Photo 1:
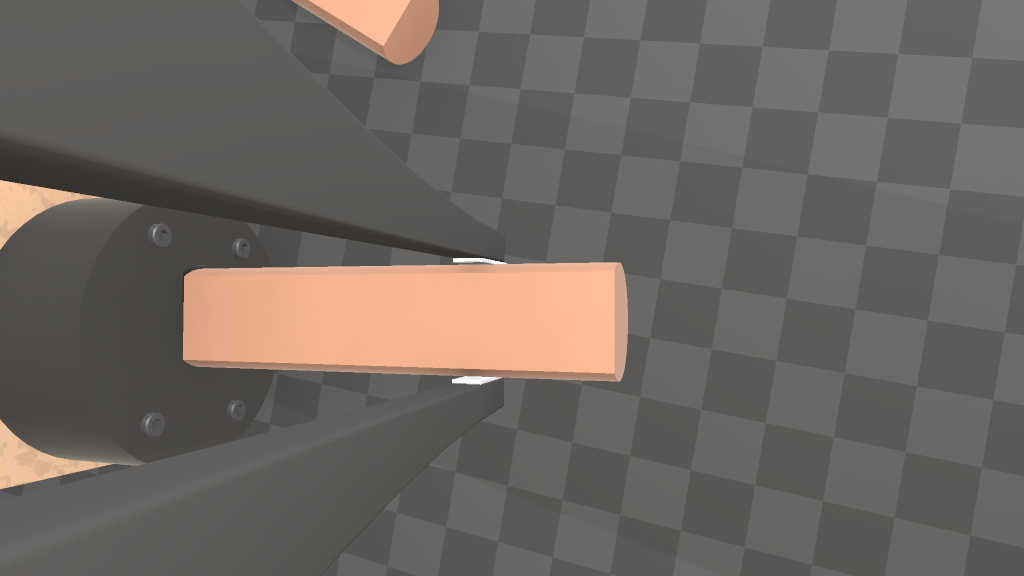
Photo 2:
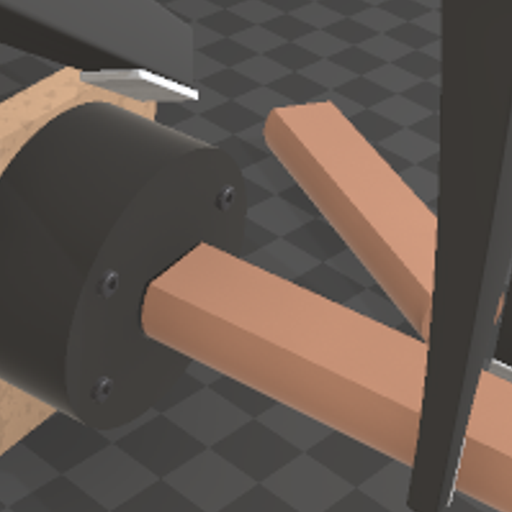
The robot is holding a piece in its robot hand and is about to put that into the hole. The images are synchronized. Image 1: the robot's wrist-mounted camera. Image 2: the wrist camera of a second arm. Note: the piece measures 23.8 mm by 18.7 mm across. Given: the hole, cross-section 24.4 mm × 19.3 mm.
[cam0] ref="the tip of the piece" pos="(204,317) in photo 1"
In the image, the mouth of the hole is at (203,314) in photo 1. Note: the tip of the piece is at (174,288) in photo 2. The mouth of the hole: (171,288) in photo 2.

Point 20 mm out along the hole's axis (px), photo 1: (272,315)
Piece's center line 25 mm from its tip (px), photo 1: (293,318)
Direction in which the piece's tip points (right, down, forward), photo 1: [-0.96, 0.00, 0.29]
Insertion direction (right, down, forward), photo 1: [-0.96, 0.00, 0.29]
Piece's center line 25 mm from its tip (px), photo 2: (273,334)
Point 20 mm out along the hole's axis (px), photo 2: (248,325)
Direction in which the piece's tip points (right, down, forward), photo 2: [-0.82, -0.38, 0.42]
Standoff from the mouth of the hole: 1.4 mm
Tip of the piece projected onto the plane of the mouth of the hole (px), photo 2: (169,285)
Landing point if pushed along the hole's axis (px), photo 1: (199,317)

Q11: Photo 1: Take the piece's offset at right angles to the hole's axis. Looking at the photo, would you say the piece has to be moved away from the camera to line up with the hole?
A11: Yes

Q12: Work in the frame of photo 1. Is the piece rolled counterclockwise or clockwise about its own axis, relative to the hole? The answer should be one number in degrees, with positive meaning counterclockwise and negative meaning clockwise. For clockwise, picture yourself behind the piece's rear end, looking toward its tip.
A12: 1

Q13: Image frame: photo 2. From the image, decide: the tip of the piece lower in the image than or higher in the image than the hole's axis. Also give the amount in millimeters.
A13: 0.4 mm higher

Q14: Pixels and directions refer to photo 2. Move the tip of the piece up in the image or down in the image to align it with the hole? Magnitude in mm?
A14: 0.4 mm down
